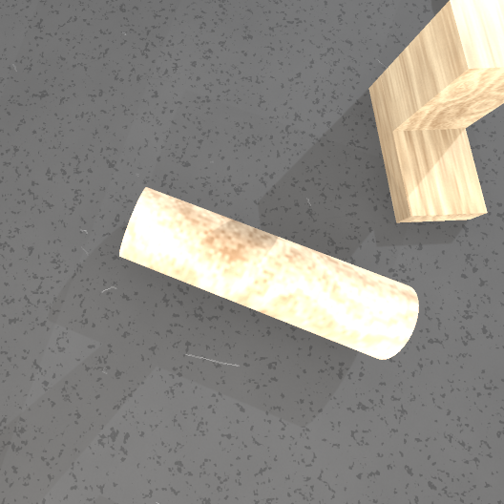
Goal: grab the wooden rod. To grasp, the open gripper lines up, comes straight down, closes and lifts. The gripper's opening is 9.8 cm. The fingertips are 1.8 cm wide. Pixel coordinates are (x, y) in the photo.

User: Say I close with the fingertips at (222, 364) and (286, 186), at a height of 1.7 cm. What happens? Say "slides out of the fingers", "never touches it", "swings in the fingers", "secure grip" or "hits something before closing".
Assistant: secure grip
